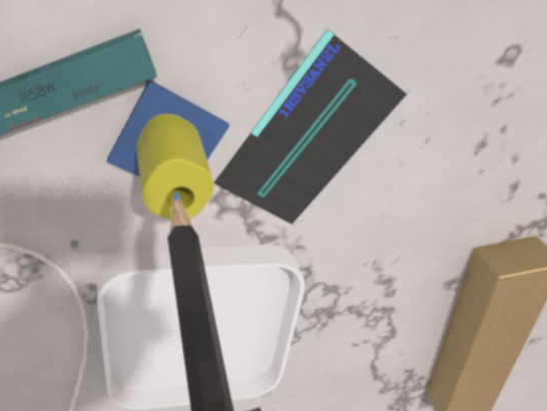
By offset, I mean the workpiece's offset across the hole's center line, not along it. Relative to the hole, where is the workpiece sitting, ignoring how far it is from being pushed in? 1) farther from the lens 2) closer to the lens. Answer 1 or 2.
2

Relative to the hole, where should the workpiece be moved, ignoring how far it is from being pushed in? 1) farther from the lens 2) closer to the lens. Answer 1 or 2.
1

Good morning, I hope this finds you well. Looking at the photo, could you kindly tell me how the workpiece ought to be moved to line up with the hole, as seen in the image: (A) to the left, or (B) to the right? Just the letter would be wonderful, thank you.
B

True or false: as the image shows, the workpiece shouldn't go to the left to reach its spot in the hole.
True

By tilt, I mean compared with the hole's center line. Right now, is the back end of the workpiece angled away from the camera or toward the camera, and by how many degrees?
Away from the camera, 2 degrees

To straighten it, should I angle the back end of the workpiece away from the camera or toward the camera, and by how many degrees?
Toward the camera, 2 degrees
